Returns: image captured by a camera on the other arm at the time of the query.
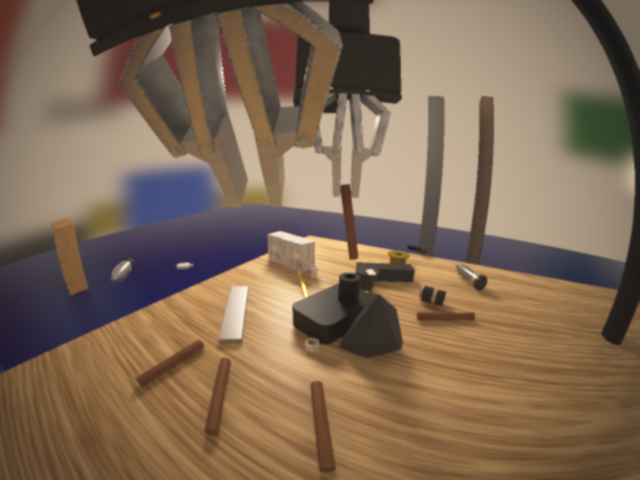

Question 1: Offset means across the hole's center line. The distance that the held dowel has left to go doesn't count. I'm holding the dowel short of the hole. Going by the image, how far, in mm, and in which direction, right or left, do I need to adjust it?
2.7 mm, left
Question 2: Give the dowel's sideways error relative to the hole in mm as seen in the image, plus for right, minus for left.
+2.7 mm
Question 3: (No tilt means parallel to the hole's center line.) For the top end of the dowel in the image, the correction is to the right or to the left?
right
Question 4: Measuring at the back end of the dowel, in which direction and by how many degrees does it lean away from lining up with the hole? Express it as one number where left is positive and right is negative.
+10°
